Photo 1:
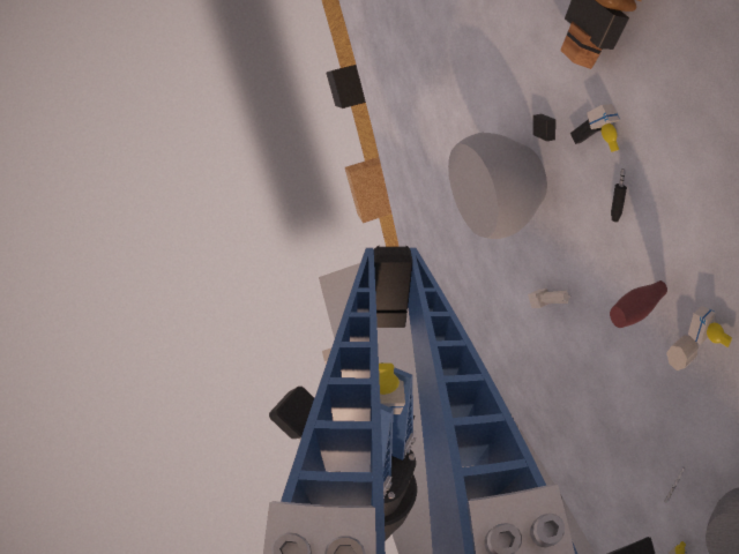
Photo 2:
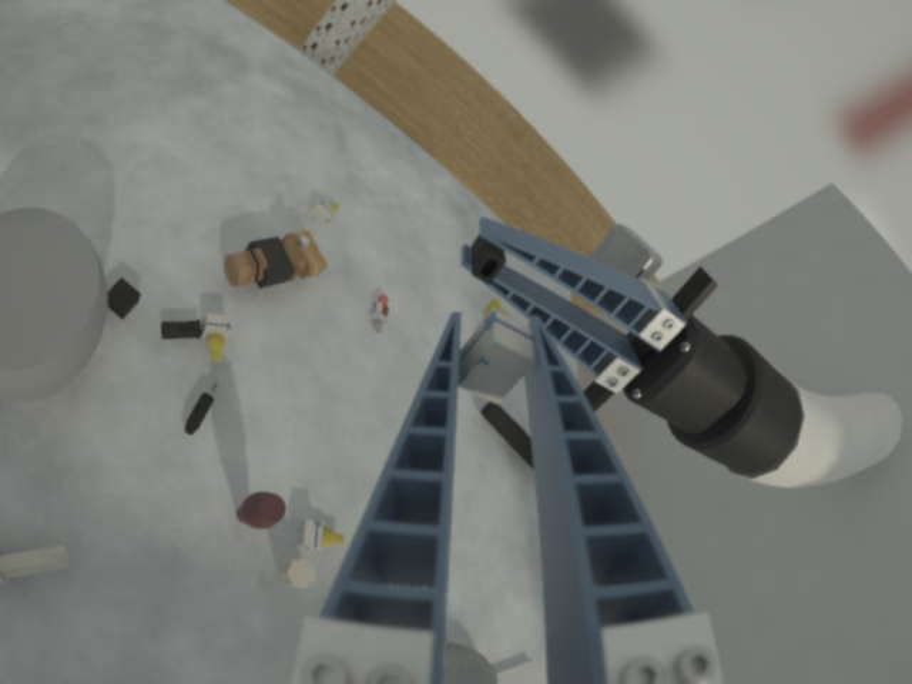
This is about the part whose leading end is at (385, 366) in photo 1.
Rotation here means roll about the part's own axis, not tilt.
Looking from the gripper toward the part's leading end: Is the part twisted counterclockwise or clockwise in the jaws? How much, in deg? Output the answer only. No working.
29° clockwise

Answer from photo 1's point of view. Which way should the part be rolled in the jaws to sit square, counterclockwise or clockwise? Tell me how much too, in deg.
29° clockwise

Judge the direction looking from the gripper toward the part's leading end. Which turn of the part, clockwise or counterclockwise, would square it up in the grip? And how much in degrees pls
29° counterclockwise

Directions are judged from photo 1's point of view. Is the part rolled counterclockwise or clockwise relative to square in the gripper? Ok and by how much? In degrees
29° counterclockwise
